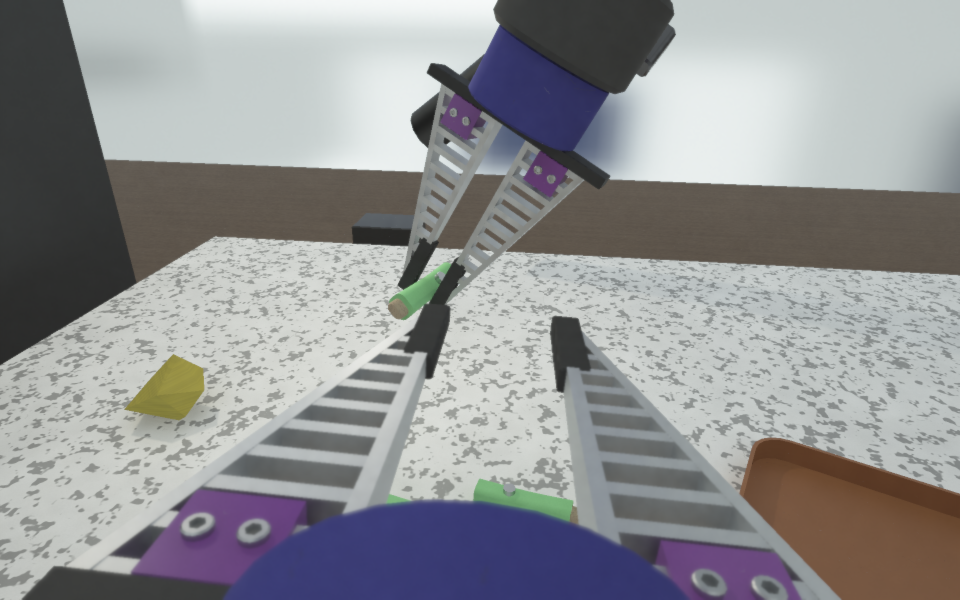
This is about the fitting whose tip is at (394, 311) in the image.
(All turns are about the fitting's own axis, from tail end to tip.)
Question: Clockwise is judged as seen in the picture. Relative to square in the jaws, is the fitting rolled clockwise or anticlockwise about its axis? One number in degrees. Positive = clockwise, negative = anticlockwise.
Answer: 18
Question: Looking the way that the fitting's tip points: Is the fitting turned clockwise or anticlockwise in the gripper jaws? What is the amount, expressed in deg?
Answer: anticlockwise, 18°
